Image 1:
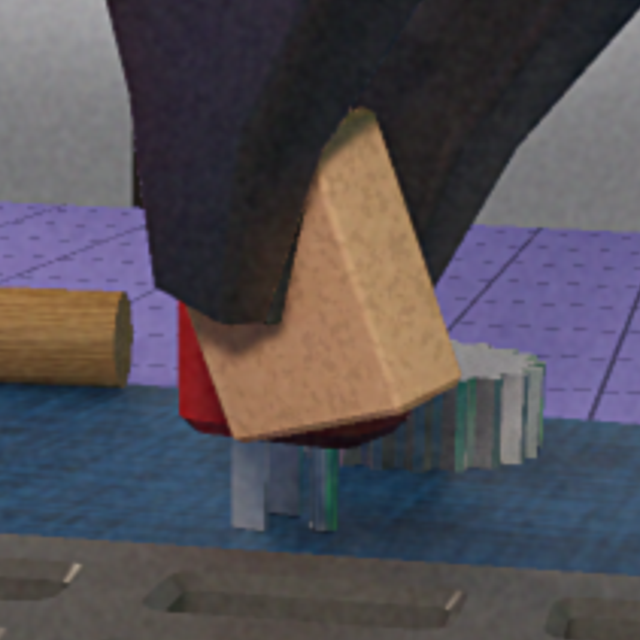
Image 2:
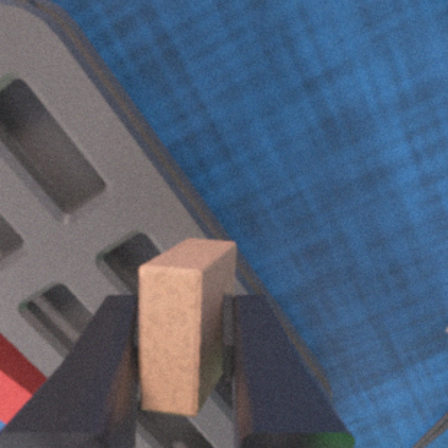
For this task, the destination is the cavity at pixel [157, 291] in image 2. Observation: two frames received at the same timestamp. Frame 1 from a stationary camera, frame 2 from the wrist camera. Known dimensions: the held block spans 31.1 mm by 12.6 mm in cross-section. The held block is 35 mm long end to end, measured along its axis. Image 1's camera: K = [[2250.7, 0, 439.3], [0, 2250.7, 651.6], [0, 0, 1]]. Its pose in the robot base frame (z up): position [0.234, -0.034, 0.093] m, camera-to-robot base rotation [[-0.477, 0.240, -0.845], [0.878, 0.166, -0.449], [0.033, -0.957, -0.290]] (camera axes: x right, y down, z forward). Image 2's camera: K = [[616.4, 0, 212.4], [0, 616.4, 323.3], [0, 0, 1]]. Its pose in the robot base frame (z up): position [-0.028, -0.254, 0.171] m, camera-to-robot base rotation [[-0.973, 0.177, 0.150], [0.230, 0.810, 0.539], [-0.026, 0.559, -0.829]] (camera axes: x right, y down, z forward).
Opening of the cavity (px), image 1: (306, 599)
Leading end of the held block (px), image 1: (347, 414)
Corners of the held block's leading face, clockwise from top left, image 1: (243, 443), (299, 415), (457, 385), (400, 413)
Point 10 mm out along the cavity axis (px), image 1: (308, 518)
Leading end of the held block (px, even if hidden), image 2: (209, 300)
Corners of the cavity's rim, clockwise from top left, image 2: (99, 260), (142, 233), (211, 320), (170, 342)
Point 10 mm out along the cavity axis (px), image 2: (153, 309)
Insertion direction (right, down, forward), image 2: [0.03, -0.56, 0.83]
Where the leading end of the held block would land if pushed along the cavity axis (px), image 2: (211, 264)
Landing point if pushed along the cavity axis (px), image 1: (344, 563)

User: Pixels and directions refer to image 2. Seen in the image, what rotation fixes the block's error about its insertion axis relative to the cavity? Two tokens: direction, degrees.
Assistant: anticlockwise 34

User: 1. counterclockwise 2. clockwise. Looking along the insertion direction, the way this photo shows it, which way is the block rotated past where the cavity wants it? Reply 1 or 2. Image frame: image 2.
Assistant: 2

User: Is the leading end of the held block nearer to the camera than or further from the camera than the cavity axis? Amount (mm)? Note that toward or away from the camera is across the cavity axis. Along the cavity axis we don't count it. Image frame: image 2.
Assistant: 11.0 mm nearer

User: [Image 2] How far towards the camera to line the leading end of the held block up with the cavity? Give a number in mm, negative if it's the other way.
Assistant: -11.0

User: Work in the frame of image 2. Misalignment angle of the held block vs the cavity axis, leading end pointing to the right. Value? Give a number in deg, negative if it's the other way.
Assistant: 14

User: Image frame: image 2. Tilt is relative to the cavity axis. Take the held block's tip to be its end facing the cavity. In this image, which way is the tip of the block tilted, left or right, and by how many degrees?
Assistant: Right, 14 degrees

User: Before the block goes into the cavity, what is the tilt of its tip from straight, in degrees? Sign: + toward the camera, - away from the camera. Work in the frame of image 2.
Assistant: -15°

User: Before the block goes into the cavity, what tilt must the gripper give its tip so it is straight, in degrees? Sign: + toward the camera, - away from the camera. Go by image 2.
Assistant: +15°

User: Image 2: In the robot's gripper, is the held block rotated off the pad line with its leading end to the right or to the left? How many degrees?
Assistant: 14 degrees right

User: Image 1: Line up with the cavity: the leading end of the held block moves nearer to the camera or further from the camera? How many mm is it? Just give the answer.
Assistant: 17.5 mm nearer
